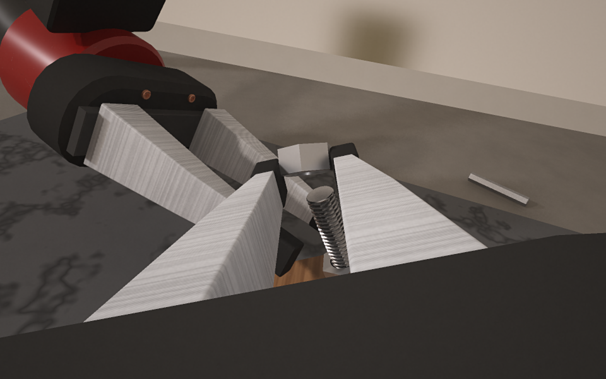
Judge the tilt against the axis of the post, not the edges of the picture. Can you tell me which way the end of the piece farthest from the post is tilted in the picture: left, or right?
Right

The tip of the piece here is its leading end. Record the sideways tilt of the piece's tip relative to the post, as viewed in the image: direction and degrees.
Left, 15°

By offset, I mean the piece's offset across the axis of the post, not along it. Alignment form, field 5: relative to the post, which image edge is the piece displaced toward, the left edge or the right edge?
Left edge

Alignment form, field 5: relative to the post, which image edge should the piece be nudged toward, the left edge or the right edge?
Right edge

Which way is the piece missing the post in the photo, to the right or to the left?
It's missing it to the left.

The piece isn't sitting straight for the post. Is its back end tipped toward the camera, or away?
Away

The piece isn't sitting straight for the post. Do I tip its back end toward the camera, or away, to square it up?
Toward
